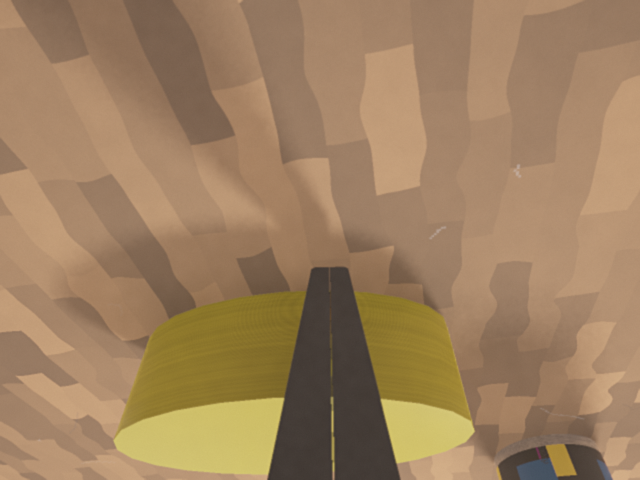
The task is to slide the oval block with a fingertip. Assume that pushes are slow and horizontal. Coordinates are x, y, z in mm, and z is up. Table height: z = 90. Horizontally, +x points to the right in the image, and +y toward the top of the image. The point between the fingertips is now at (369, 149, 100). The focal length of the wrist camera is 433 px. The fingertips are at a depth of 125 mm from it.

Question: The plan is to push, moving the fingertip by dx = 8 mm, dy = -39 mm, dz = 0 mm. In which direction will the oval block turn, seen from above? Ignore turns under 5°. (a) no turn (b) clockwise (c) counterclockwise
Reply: b

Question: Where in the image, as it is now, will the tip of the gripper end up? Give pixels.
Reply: (351, 350)

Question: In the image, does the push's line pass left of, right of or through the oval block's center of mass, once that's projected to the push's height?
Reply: Right of it
